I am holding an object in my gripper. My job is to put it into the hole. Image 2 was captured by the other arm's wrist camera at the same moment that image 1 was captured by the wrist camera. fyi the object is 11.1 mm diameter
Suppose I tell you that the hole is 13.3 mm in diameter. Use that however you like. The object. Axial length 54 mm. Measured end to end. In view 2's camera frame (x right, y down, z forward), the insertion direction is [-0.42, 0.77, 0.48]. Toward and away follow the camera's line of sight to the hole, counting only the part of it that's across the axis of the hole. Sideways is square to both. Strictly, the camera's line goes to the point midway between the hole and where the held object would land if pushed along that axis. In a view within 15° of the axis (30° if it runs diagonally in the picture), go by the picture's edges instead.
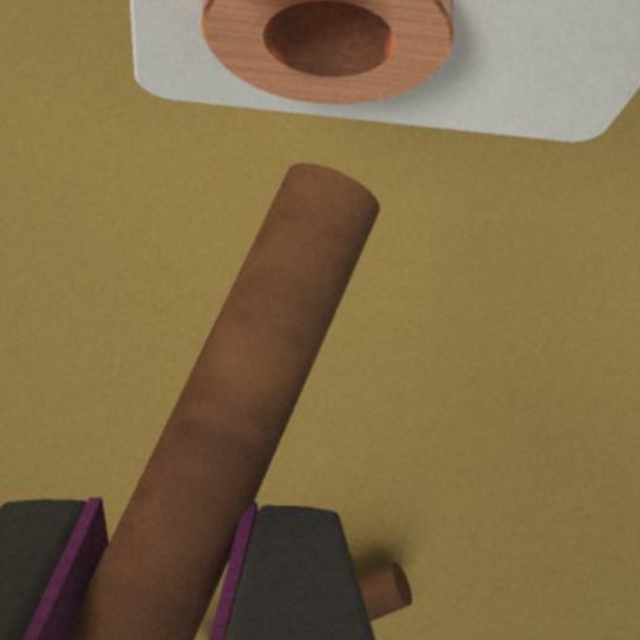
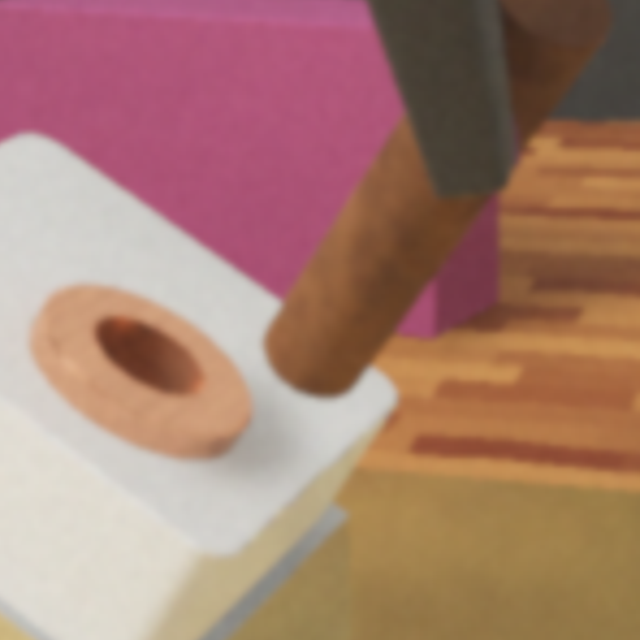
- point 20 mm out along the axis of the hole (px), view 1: (326, 221)
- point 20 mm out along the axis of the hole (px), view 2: (239, 205)
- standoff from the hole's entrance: 1.0 cm
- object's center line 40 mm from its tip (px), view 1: (176, 537)
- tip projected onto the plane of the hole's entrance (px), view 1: (334, 114)
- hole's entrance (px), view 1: (329, 41)
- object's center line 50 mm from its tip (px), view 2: (532, 29)

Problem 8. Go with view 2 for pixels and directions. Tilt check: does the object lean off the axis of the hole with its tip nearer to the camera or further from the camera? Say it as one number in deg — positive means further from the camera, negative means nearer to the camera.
22
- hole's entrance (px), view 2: (149, 355)
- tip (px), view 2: (312, 355)
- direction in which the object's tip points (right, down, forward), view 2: [-0.27, 0.58, 0.77]
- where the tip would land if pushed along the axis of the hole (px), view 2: (266, 426)
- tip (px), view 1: (333, 191)

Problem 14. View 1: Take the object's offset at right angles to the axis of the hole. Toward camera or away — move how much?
14 mm toward the camera.

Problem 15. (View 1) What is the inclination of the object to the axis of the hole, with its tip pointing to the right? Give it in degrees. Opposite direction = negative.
22
